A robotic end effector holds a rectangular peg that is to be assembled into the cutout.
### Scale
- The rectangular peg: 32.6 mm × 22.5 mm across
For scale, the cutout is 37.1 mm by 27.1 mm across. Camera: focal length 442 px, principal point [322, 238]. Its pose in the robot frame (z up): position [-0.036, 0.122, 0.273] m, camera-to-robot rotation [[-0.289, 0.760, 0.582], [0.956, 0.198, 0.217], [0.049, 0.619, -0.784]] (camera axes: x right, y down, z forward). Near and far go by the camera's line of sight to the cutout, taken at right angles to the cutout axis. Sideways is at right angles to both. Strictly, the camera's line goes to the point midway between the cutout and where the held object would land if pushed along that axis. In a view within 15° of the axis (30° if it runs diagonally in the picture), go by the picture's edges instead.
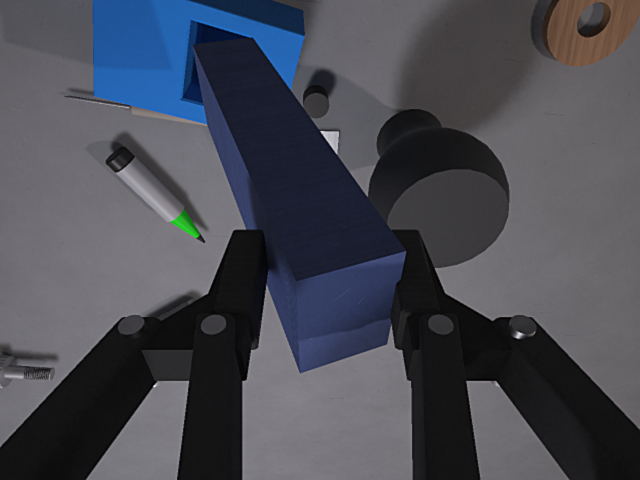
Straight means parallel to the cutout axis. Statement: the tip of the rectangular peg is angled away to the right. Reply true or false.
false

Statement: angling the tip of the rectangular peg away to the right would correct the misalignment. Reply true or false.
true

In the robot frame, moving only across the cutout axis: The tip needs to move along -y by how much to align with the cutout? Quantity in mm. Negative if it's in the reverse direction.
9.8

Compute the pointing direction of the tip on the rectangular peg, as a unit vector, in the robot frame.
[0.00, -0.32, -0.95]

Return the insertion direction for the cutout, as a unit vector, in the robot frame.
[0.00, 0.00, -1.00]

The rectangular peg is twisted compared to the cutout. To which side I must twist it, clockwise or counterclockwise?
Clockwise

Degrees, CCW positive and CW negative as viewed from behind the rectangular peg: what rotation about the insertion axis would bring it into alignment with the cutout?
-17°

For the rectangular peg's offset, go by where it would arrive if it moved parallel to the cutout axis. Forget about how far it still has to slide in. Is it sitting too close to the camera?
Yes

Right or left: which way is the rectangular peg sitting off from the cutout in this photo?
right

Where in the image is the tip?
[228, 83]

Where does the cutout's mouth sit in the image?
[214, 69]

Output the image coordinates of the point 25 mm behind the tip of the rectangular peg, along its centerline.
[243, 112]

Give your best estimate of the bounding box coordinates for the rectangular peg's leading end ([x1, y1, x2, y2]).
[192, 37, 260, 125]

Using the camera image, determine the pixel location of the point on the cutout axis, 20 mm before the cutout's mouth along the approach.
[208, 83]

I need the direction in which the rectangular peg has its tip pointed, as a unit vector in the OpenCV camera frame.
[-0.35, -0.65, 0.67]

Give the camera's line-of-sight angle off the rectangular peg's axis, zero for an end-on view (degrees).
26°

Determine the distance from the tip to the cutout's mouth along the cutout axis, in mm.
41.9 mm

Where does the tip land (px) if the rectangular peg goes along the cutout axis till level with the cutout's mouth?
[239, 52]

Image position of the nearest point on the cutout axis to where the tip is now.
[200, 102]
